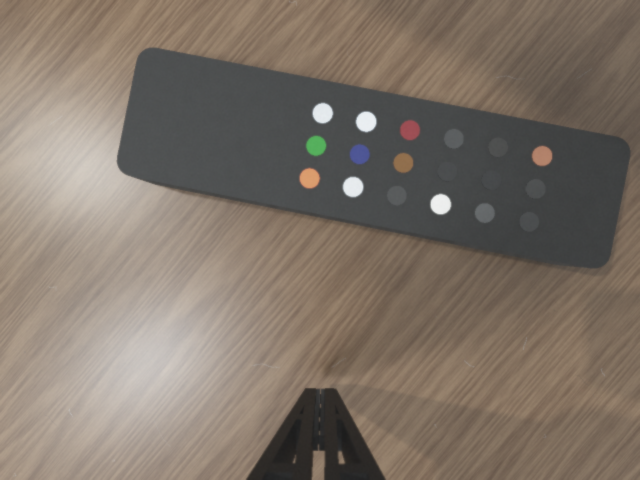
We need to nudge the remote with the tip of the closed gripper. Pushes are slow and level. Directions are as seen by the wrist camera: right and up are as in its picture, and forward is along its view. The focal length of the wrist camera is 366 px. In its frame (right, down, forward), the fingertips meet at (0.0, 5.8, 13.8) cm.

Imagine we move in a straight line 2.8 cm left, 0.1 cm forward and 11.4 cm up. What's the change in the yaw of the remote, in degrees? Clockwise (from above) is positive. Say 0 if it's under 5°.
25
